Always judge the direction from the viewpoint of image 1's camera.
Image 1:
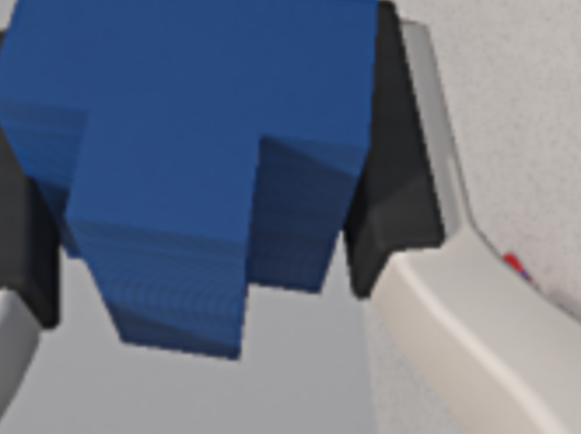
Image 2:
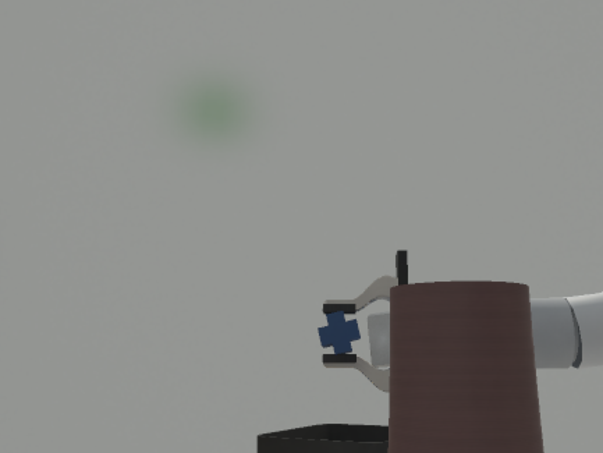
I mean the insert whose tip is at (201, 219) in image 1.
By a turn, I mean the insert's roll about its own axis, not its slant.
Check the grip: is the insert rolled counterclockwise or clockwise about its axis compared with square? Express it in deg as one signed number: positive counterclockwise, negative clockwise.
-13

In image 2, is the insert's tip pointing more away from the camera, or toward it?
Toward

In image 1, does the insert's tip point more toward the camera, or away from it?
Away

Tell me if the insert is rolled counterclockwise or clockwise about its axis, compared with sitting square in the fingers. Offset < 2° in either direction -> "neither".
Clockwise
